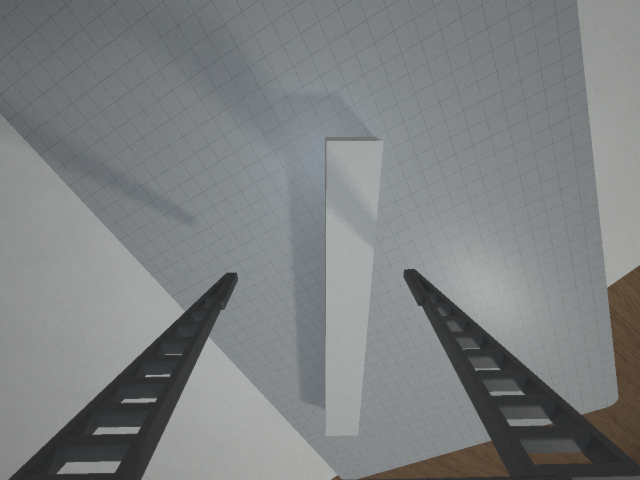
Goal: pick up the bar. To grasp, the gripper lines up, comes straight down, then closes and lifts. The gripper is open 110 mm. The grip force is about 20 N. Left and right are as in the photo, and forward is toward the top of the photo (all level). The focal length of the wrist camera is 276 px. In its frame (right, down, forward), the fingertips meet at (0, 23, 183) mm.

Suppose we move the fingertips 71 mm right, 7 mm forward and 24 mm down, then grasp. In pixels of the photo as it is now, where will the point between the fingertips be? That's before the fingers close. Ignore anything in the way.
(417, 248)

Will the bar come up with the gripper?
No

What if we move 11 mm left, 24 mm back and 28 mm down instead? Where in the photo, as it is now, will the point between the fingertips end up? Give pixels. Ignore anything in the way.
(306, 281)

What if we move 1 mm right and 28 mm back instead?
(322, 308)
